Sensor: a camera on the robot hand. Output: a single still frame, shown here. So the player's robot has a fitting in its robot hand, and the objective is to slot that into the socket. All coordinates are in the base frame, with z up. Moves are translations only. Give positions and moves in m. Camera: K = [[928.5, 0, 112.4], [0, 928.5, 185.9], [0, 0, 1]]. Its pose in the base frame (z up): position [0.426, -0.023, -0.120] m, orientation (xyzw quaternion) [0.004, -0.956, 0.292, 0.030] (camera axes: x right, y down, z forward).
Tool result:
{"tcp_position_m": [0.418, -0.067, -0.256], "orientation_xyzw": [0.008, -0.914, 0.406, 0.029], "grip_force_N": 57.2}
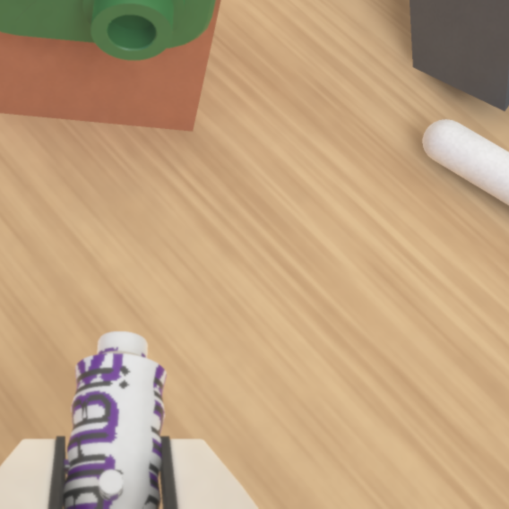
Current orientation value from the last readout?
[0.008, -0.914, 0.406, 0.029]
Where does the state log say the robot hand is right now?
[0.418, -0.067, -0.256]
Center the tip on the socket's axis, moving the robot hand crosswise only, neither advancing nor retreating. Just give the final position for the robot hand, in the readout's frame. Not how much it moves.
[0.421, -0.067, -0.245]
